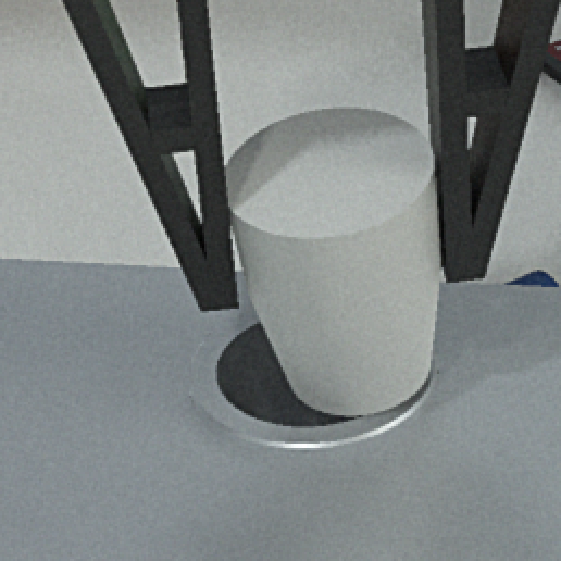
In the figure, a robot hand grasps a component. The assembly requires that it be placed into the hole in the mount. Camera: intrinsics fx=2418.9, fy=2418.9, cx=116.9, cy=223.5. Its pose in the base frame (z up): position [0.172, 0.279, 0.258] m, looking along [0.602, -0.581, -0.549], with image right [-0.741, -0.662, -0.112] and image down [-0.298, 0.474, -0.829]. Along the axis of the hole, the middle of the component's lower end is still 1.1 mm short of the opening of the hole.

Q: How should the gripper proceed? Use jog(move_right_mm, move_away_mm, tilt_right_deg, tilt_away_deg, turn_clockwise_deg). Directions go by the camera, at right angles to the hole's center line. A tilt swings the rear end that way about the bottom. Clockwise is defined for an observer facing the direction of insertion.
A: jog(-6.1, 2.3, 4, 4, 0)
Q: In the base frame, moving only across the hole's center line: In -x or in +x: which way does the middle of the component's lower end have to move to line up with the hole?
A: +x
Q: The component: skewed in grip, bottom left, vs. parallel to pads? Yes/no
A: No
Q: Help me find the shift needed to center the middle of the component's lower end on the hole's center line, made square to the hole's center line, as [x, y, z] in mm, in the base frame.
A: [6.1, 2.2, 0.0]
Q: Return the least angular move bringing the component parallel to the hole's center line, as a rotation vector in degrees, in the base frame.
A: [6, 0, 0]
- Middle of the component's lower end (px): [359, 367]
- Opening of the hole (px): [311, 366]
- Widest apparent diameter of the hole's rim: 193 px
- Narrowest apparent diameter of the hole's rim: 116 px
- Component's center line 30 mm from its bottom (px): [329, 185]
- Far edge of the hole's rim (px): [308, 310]
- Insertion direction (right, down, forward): [0.11, 0.83, 0.55]
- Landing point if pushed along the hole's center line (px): [359, 373]
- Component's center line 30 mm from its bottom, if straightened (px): [345, 173]
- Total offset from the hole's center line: 7 mm
